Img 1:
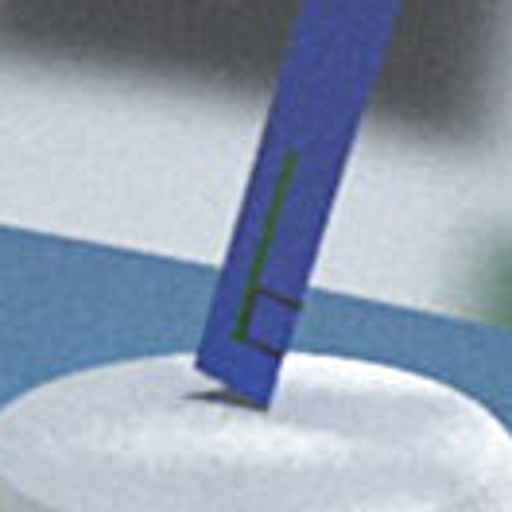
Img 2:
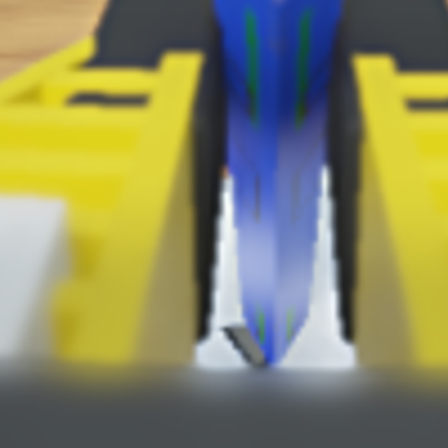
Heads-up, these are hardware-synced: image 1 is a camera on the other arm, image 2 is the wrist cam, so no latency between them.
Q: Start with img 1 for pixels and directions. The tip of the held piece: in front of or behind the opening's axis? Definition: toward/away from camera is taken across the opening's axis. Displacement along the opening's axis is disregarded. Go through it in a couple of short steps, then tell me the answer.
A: Tip at (246, 385), opening at (236, 395)
Gap along the axis ≈ 1.5 mm
Pushed straight in, it lands at (246, 403)
Its miss has a component of 8.5 px toward the viewer
Scale that way ≈ 3.81 px/mm
Offset = 8.5 / 3.81 = 2.2 mm
Answer: In front

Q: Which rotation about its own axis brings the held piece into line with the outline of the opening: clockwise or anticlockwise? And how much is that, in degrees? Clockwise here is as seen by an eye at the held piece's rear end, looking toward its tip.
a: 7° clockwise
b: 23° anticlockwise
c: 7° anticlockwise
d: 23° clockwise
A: c
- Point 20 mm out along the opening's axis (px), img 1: (238, 155)
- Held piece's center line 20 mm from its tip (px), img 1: (319, 149)
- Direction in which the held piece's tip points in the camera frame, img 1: [-0.29, 0.90, 0.33]
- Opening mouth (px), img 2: (257, 343)
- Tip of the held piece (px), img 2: (275, 335)
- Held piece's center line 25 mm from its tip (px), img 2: (275, 272)
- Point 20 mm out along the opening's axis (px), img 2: (259, 347)
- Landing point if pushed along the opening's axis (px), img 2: (275, 335)
